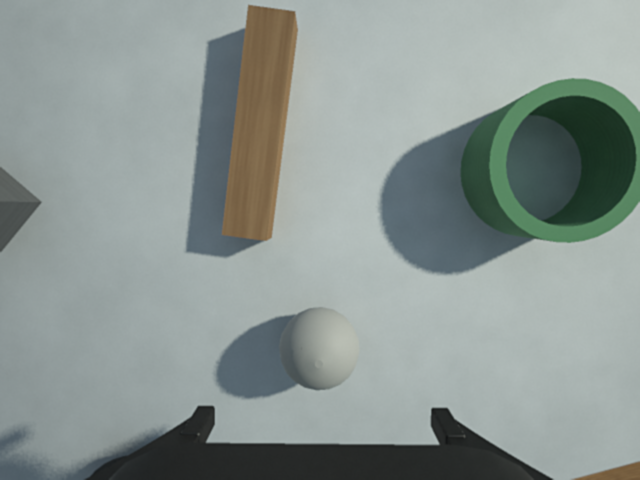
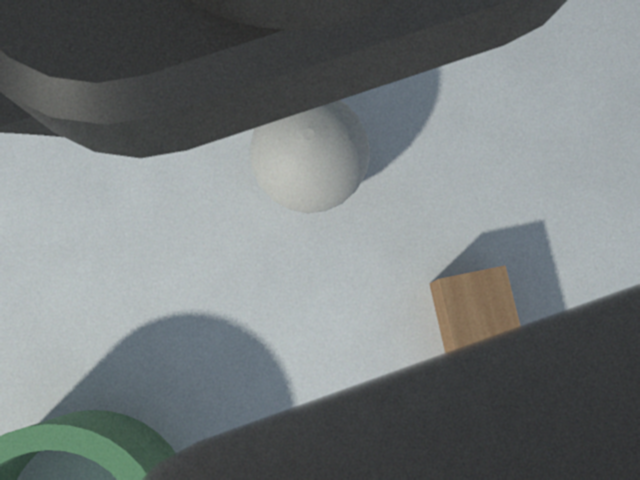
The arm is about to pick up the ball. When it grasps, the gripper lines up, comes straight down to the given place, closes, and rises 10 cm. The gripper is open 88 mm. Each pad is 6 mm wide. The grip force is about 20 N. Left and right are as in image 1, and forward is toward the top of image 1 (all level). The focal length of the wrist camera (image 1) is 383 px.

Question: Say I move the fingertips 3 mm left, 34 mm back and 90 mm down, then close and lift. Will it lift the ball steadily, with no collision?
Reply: No.

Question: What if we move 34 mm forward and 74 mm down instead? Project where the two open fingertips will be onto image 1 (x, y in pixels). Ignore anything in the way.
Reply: (249, 292) and (396, 293)

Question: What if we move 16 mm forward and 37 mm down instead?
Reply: (235, 345) and (410, 346)

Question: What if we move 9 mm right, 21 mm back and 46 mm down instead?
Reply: (257, 406) and (422, 407)

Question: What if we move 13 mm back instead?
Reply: (215, 444) and (429, 446)

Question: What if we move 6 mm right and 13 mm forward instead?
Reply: (230, 385) and (446, 387)

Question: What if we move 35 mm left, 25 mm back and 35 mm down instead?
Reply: (166, 425) and (340, 426)

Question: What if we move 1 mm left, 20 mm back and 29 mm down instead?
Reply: (230, 421) and (410, 423)

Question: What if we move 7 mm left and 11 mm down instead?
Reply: (205, 402) and (406, 404)
